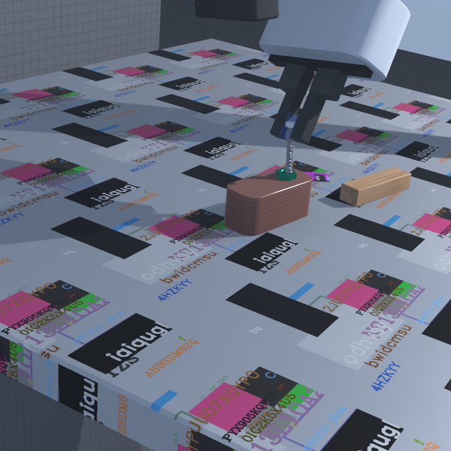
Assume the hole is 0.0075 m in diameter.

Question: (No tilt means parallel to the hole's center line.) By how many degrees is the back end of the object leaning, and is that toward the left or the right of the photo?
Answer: 3°, toward the left.
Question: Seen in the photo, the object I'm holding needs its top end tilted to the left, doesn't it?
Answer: No
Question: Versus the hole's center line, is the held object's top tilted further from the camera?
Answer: yes
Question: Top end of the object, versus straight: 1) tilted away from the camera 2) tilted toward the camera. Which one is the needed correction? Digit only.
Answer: 2
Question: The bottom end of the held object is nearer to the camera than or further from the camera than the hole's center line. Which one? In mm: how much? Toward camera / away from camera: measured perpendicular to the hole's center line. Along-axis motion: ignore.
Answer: 1.8 mm nearer
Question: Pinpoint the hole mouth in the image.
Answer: [286, 171]
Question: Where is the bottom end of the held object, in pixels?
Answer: [288, 172]
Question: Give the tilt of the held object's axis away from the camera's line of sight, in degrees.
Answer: 79
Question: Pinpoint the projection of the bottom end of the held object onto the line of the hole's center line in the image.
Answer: [286, 170]
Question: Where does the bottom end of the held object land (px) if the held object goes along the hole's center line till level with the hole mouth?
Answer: [288, 172]
